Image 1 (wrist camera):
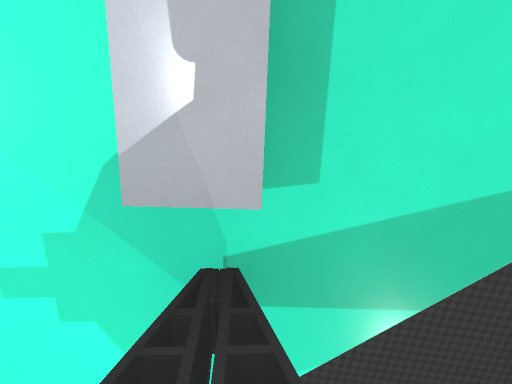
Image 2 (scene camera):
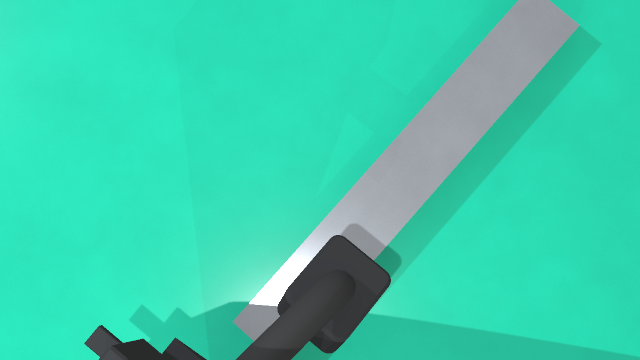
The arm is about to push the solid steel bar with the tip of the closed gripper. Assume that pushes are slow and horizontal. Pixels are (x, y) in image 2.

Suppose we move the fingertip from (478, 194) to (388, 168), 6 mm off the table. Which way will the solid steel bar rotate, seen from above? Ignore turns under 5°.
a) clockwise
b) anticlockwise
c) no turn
c

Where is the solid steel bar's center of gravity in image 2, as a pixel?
(409, 171)
